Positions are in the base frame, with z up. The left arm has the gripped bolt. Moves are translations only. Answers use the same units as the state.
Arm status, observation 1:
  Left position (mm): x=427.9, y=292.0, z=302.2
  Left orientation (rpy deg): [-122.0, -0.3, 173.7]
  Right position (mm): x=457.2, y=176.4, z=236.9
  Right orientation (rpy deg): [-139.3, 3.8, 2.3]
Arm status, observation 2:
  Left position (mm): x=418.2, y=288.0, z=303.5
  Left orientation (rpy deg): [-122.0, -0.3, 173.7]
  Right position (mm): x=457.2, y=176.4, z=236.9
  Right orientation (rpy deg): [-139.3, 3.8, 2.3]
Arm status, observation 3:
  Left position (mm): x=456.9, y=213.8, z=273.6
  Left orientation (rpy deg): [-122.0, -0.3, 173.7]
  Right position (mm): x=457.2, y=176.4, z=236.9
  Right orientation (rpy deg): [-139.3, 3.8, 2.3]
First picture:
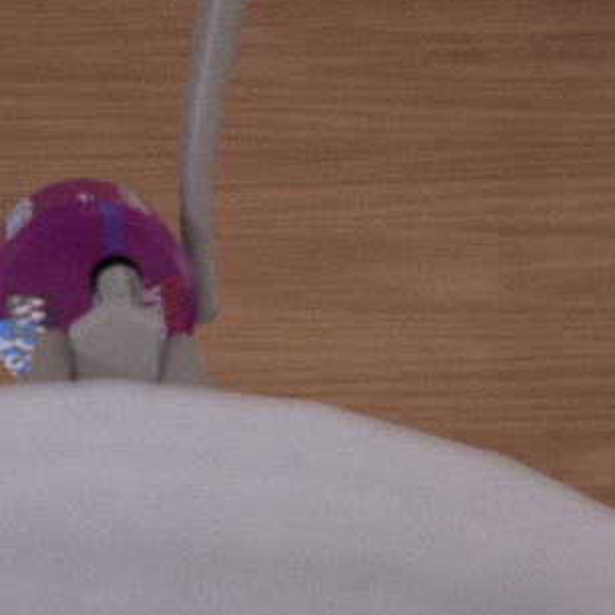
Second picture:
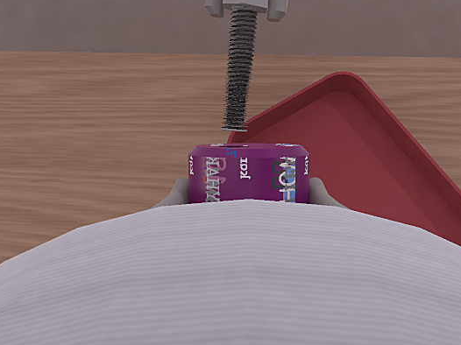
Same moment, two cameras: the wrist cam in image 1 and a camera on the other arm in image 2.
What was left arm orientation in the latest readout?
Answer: [-122.0, -0.3, 173.7]

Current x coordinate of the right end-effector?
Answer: 457.2

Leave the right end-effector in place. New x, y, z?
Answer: x=457.2, y=176.4, z=236.9
